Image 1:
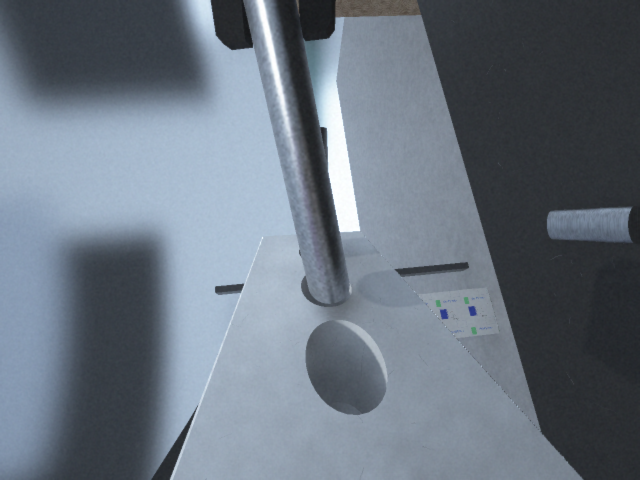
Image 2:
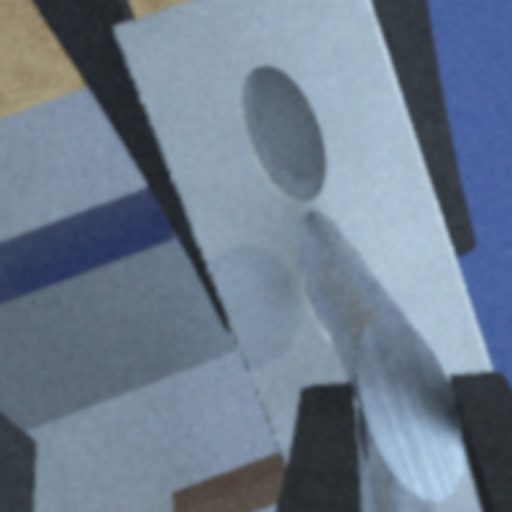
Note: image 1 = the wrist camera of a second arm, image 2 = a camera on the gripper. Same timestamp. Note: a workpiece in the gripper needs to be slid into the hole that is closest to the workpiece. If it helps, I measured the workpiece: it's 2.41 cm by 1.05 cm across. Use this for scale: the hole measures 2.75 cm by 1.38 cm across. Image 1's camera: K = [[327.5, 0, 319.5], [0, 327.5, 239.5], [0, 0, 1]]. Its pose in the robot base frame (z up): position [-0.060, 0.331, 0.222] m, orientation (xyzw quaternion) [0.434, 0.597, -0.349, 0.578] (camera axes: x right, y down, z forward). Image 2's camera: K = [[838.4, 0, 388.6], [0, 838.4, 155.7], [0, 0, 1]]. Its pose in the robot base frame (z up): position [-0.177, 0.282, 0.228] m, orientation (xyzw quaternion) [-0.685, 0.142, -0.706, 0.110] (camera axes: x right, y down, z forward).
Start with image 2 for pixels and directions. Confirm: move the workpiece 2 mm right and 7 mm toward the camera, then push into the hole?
No. That move goes the wrong way. Swing the workpiece's back end 8° left and 3° away from the camera, pivoting on its tip. Move the workpiece 2 mm right and 7 mm away from the camera. Then push it straight in.
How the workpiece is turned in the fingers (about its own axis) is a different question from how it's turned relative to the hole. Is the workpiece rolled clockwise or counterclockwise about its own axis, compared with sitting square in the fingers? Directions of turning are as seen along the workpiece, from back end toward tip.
Counterclockwise
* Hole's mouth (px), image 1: [325, 285]
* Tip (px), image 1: [328, 282]
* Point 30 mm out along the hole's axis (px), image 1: [321, 176]
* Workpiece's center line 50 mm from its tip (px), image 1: [284, 71]
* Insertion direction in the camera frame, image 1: [0.04, 0.97, 0.25]
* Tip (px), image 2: [329, 268]
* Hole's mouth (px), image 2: [342, 296]
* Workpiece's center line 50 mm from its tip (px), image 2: [384, 362]
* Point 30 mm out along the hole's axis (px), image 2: [344, 360]
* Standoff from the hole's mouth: 4 mm
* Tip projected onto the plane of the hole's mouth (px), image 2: [329, 262]
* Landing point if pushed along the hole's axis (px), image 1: [328, 295]
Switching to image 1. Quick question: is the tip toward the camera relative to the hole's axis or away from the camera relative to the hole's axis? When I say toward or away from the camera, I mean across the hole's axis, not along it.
Toward
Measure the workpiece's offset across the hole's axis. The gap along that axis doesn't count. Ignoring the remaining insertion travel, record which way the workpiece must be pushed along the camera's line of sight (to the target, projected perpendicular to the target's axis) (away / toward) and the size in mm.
Away, 7 mm
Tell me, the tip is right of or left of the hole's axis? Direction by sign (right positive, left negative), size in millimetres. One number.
+1
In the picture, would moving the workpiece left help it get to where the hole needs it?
Yes
